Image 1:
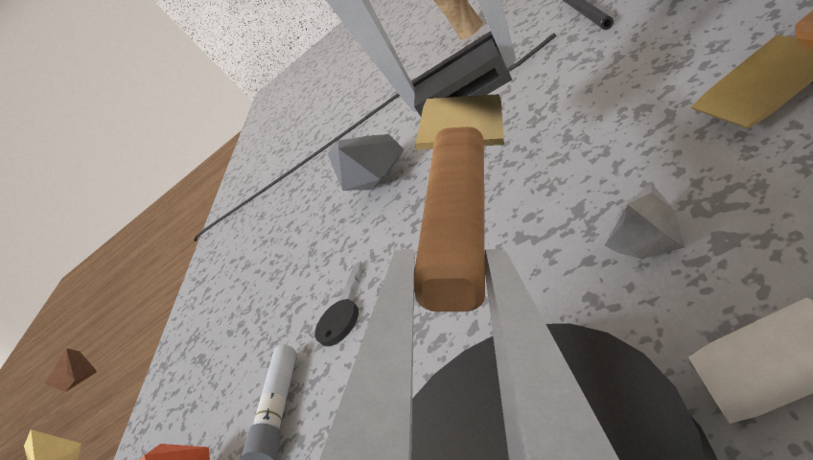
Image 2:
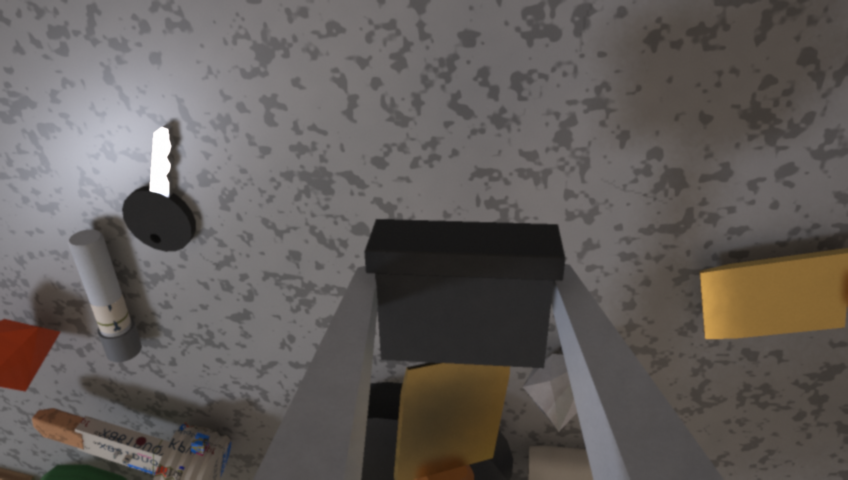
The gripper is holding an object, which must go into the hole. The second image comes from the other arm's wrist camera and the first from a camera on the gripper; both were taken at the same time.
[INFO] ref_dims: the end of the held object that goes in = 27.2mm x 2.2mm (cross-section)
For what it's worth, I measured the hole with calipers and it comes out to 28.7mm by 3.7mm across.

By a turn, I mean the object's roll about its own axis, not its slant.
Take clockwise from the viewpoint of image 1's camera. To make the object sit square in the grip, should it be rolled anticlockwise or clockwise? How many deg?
Clockwise, 5.7°
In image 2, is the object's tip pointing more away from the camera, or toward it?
Toward
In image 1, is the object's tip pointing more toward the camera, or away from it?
Away
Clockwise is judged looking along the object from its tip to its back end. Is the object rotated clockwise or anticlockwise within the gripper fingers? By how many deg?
Clockwise, 5.7°
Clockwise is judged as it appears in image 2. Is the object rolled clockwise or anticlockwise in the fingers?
Clockwise
